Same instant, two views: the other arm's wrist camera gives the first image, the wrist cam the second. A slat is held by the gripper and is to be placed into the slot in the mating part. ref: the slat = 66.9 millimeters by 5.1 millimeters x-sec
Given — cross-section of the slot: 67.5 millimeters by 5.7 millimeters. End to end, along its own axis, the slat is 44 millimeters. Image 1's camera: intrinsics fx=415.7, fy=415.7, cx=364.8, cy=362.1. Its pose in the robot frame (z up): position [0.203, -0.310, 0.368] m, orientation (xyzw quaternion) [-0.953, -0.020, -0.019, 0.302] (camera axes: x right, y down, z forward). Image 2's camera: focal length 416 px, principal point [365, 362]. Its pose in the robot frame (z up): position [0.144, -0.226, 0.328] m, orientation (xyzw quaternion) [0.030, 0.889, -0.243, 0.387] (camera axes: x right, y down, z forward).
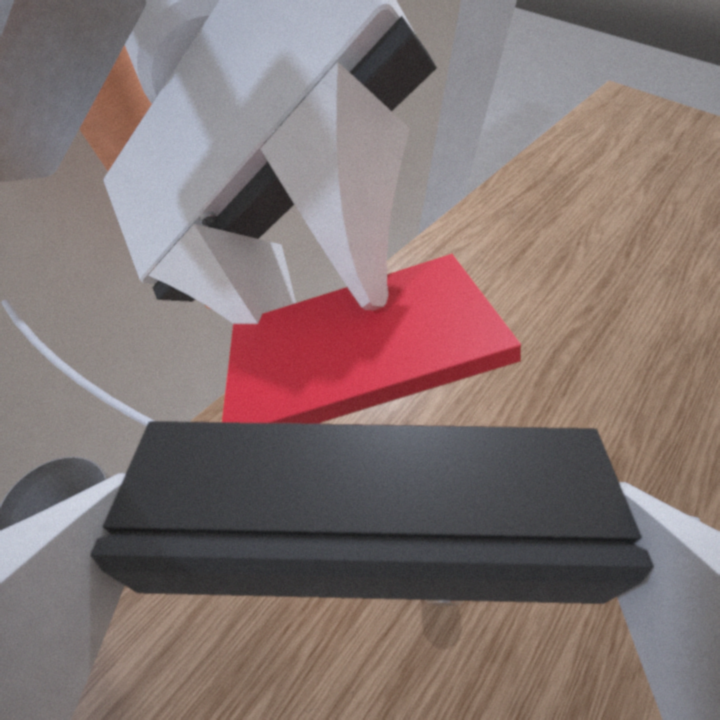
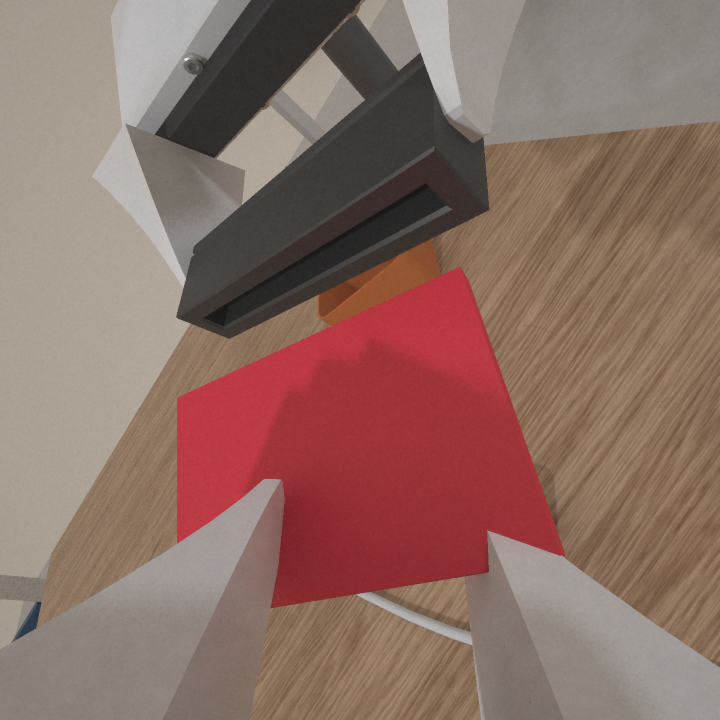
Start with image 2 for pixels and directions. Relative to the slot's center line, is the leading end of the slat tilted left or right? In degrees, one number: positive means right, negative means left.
-12.9

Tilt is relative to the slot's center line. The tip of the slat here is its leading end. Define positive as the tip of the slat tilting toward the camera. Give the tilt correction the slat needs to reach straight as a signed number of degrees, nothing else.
4.7

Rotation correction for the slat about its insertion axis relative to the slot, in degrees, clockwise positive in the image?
-13.4

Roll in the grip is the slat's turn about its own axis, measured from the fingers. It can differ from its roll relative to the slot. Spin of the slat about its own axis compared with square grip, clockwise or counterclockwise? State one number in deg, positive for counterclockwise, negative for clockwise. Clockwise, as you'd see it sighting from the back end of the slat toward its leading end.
+28.5

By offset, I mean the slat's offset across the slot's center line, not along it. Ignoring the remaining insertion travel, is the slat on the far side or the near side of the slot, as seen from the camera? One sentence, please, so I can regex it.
It is on the far side.

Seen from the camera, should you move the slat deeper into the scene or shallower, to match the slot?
Shallower
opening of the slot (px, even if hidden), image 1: [370, 446]
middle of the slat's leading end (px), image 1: [371, 399]
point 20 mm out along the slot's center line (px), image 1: [371, 365]
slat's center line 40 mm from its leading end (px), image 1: [345, 302]
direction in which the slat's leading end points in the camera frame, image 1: [0.17, 0.63, -0.75]
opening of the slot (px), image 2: [296, 277]
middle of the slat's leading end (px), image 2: [304, 345]
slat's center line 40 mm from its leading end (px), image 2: [335, 567]
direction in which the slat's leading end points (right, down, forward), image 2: [-0.19, -0.89, 0.41]
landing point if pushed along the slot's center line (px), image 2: [311, 286]
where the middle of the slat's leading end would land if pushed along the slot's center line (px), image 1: [371, 457]
